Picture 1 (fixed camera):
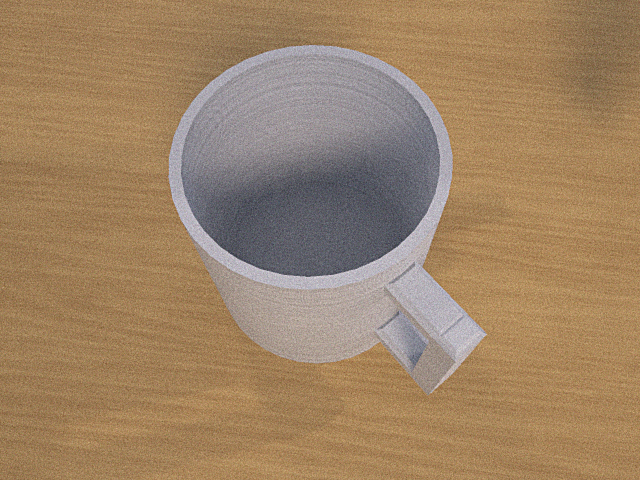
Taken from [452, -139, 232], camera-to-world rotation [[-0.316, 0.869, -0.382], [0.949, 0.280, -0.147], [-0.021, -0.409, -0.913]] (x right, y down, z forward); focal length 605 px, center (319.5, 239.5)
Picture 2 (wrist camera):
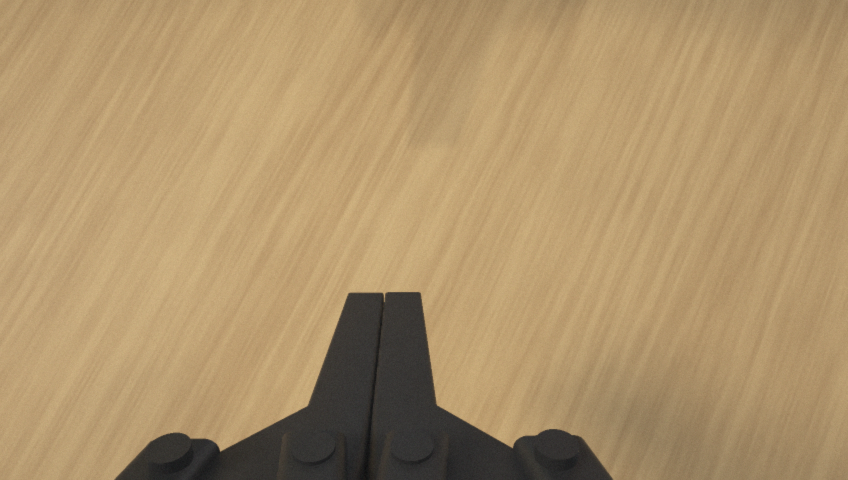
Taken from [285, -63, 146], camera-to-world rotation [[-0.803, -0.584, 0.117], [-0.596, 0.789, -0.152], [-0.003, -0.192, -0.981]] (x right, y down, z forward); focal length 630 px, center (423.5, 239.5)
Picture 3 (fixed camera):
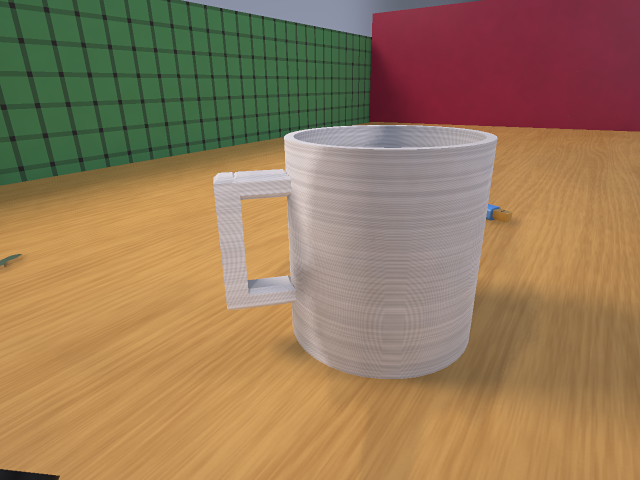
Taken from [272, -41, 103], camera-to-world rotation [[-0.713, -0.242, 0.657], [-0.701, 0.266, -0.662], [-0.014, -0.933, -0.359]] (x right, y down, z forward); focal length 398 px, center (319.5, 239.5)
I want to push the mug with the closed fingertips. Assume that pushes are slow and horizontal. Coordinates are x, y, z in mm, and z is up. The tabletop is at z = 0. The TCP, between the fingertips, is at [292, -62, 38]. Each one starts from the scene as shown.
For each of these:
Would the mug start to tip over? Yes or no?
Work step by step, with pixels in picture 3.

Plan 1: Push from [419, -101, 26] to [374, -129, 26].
Center of mass: [368, 251]
Path: [171, 288] to [294, 300]
The push is 26 mm up, and the edge of the base is 45 mm past the center of mass.
Tipping takes table friction over about 1.7, and most tables have less.
Answer: No

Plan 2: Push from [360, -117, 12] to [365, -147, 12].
Center of mass: [368, 251]
Path: [296, 361] to [341, 322]
The push is 12 mm up, and the edge of the base is 43 mm past the center of mass.
Tipping takes table friction over about 3.6, and most tables have less.
Answer: No
